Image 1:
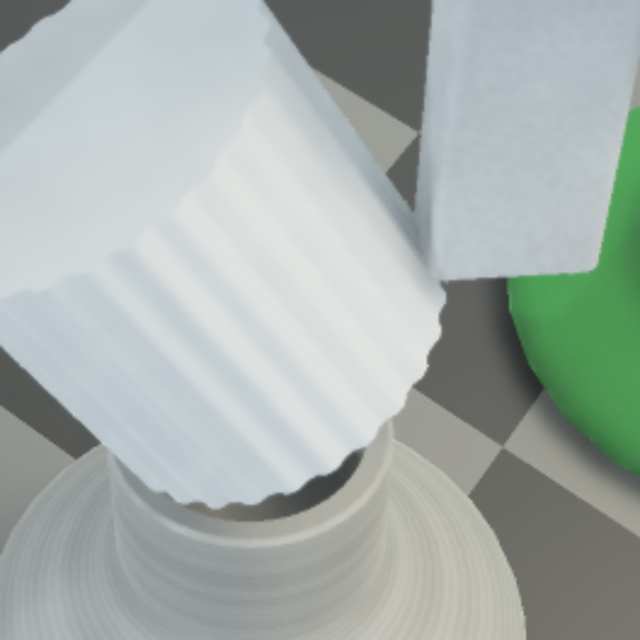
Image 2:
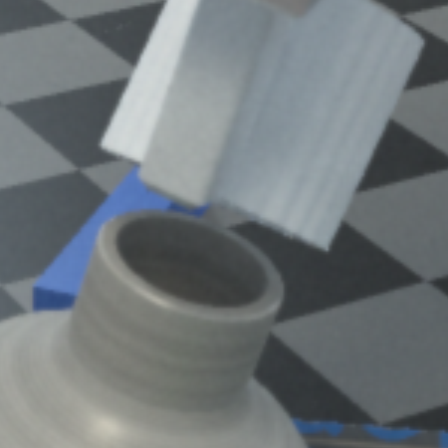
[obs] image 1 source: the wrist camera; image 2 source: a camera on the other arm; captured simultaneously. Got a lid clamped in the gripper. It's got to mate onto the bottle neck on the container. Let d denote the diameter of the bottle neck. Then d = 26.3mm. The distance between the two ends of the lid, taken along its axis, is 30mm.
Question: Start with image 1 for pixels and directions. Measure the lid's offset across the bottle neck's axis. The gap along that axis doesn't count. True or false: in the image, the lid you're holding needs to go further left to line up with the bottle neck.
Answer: True
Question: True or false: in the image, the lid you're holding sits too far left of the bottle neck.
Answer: False
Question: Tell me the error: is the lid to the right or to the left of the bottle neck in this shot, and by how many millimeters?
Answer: To the right, 2.0 millimeters
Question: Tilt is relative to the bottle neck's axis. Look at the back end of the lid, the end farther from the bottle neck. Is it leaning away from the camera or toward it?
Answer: Toward it
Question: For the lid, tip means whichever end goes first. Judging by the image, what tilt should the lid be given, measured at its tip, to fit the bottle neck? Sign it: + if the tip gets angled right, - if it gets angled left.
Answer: -29.1°
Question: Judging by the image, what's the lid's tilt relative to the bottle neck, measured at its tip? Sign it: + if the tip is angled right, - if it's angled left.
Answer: 29.1°
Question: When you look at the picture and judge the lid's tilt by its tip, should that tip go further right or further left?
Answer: The tip should go further left.
